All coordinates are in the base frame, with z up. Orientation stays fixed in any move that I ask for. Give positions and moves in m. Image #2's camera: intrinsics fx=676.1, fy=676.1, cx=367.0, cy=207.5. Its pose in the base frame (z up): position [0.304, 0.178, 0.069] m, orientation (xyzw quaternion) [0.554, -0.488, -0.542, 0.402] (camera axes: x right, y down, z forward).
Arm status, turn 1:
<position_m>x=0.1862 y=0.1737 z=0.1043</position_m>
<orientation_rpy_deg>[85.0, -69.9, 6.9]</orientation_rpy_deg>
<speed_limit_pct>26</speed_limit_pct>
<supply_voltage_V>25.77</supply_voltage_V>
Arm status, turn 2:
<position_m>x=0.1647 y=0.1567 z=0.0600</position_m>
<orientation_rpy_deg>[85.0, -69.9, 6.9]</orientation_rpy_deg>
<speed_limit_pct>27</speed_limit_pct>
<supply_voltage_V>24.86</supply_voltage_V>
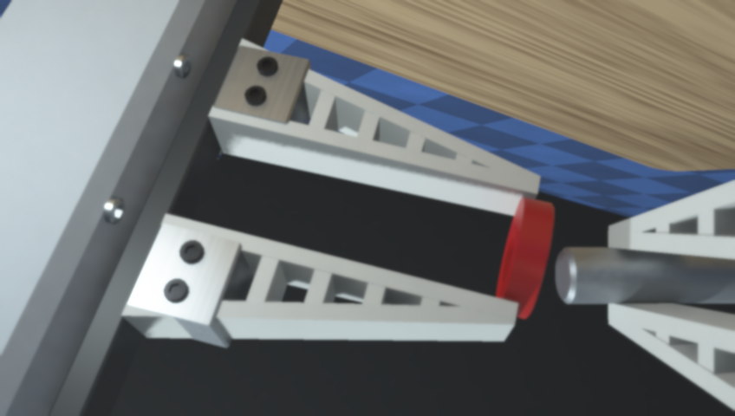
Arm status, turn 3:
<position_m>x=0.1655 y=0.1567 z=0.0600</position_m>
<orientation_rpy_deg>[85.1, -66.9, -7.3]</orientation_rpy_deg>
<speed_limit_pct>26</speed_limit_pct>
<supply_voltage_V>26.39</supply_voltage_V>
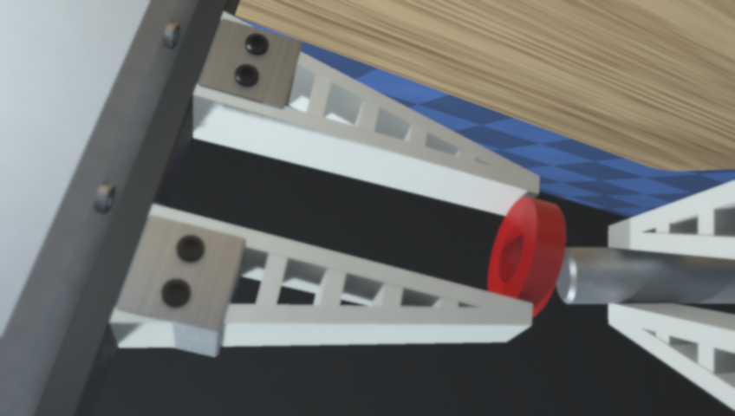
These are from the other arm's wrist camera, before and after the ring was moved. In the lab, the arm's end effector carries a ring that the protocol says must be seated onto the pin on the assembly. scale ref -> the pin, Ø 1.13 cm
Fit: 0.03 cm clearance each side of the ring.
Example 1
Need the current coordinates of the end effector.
x=0.1655 y=0.1567 z=0.0600
